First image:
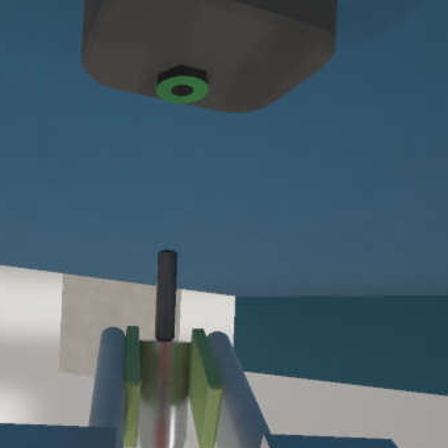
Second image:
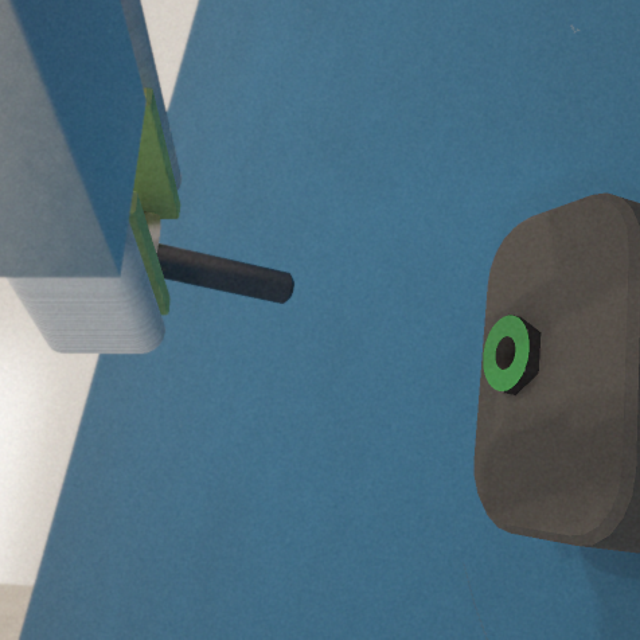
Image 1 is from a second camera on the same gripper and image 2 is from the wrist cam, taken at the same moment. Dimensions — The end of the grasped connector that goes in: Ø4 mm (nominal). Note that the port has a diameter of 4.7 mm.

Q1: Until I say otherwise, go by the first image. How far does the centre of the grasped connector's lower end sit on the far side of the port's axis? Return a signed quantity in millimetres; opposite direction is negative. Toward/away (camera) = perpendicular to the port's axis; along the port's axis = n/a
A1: -2
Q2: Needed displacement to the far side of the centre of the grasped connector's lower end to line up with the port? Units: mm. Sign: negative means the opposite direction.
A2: +2
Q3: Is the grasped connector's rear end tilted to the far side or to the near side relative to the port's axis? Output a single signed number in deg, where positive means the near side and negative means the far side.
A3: 0
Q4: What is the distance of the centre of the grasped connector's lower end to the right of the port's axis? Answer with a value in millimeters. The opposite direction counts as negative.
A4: -2
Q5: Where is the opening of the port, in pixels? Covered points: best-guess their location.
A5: x=182, y=90
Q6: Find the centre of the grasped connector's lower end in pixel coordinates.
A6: x=167, y=250
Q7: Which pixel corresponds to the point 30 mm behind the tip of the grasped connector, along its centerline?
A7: x=161, y=400
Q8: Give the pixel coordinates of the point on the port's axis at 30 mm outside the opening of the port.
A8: x=176, y=237
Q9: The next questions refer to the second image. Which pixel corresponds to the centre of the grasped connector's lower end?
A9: x=289, y=289
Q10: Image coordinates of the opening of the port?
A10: x=505, y=352
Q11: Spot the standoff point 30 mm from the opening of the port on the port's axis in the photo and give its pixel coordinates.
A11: x=307, y=310
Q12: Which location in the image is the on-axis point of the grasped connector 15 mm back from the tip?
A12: x=172, y=263
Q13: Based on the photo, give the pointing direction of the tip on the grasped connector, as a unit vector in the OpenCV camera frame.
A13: [0.91, 0.22, 0.35]
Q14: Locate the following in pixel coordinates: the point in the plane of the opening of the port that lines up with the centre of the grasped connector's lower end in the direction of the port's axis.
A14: x=509, y=338
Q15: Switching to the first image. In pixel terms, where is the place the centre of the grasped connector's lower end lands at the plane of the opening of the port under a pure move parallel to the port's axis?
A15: x=174, y=86
